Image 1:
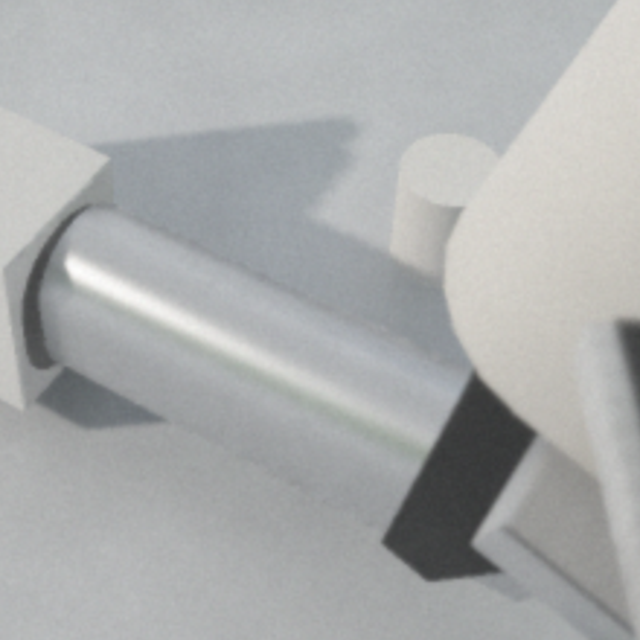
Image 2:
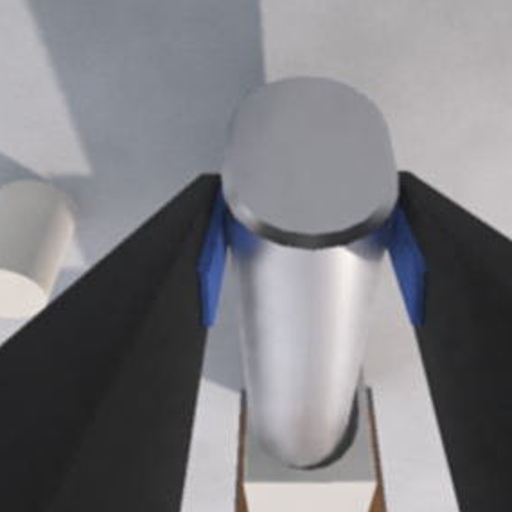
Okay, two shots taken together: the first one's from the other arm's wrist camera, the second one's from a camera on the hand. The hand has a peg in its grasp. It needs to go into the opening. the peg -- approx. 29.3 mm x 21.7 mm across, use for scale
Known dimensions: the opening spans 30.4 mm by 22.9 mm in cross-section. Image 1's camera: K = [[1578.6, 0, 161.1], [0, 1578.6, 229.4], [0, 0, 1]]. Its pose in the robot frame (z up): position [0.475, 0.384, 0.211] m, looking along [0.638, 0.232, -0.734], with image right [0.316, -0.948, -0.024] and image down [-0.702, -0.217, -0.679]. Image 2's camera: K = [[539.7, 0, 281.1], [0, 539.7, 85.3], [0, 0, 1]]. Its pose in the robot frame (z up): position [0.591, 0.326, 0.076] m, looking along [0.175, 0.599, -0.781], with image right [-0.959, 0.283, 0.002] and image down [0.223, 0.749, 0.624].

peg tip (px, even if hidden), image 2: [298, 391]
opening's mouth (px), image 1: [68, 288]
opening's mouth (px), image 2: [306, 391]
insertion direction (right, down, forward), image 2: [0.02, 0.78, 0.62]
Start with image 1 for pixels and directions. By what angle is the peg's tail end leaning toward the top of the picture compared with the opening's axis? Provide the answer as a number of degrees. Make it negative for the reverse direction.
+1
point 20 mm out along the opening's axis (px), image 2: [307, 349]
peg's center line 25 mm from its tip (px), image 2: [300, 342]
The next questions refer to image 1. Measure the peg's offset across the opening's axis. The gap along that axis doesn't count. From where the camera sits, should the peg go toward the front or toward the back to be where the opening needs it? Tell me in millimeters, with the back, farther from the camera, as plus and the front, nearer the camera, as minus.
-1 mm
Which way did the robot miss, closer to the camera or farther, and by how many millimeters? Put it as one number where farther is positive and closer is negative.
+1 mm
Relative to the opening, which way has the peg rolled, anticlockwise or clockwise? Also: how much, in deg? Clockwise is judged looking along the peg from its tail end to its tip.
0 degrees
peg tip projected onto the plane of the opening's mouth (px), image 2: [298, 393]
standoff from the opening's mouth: 1 mm
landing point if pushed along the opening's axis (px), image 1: [75, 278]
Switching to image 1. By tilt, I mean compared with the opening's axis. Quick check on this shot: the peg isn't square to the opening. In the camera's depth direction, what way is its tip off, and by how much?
Away from the camera, 2°
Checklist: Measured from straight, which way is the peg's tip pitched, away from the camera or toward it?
The tip is pitched 2° away from the camera.
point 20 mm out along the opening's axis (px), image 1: [174, 342]
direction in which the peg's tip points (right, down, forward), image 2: [0.00, 0.76, 0.65]
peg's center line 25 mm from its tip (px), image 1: [211, 346]
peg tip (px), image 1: [79, 280]
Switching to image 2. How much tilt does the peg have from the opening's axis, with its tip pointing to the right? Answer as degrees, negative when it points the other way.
-1
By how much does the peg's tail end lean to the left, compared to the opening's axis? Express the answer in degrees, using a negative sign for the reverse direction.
-1
